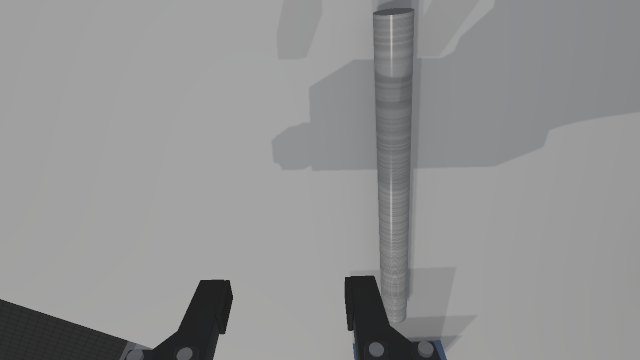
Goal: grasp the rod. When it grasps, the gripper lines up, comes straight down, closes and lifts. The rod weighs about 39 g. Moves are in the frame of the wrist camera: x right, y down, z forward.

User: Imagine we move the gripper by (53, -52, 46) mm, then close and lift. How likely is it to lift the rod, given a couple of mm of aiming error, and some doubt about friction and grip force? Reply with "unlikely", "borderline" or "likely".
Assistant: borderline
